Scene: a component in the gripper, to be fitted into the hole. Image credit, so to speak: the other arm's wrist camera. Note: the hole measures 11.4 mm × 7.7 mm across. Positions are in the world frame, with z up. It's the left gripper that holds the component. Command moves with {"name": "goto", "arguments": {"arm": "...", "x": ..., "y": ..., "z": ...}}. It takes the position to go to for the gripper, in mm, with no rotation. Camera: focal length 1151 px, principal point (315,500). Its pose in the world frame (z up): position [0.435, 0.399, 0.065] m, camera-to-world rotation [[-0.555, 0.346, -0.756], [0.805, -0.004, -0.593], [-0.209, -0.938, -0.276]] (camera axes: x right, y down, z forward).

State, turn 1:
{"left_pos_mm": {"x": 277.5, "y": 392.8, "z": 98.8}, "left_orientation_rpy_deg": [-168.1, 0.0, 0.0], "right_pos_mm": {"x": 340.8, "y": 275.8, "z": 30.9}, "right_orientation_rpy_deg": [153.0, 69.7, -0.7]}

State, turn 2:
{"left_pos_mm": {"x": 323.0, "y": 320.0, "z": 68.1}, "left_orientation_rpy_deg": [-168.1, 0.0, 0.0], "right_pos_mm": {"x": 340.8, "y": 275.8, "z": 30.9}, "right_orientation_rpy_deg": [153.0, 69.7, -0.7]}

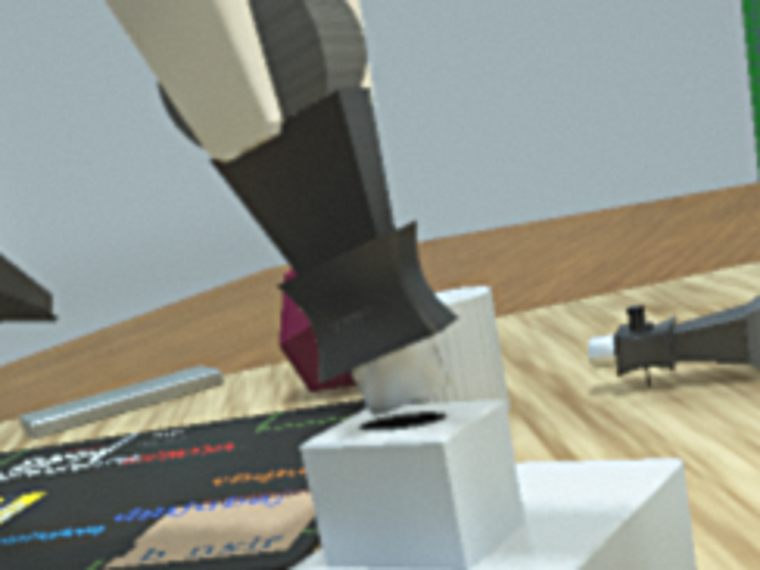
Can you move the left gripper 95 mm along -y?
{"name": "goto", "arguments": {"arm": "left", "x": 323.0, "y": 225.0, "z": 68.1}}
